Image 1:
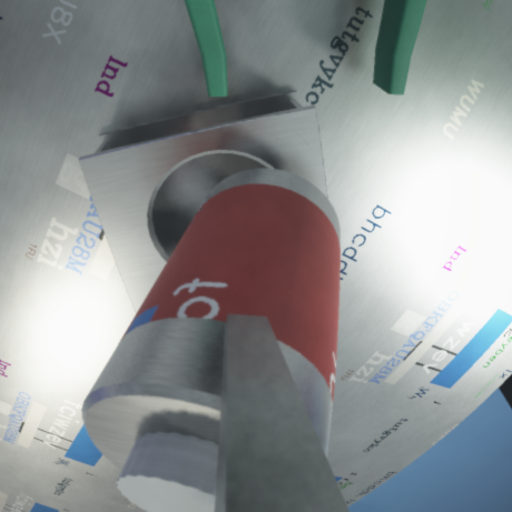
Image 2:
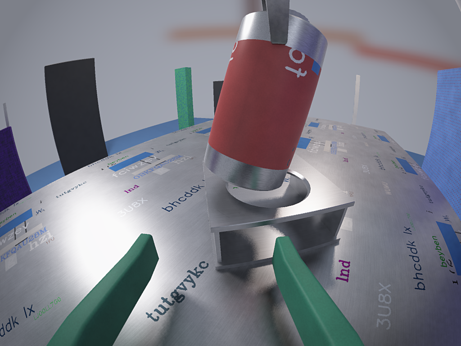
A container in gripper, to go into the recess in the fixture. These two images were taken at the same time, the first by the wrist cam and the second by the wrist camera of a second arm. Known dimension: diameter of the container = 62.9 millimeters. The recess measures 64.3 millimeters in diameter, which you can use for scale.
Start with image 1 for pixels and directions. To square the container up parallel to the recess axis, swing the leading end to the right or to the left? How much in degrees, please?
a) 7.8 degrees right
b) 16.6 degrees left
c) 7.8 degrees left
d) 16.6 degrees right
b
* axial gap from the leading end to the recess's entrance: 9 mm
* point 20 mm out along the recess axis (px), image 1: x=223, y=243
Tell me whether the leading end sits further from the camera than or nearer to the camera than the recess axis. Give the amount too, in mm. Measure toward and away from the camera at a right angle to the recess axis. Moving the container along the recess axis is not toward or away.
further, 5 mm
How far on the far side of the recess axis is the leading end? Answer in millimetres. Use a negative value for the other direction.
+5
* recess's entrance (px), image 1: x=222, y=221
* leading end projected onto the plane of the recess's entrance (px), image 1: x=265, y=222
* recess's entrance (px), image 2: x=268, y=182
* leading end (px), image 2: x=243, y=171
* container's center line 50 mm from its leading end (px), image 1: x=246, y=308
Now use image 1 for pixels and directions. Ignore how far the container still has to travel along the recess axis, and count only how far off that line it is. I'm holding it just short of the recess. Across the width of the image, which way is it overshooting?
To the right.
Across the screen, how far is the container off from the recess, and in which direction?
20 mm to the right
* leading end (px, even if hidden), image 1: x=268, y=232
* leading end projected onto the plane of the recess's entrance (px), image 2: x=243, y=181
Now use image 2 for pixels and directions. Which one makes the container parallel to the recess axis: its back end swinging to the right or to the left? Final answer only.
left
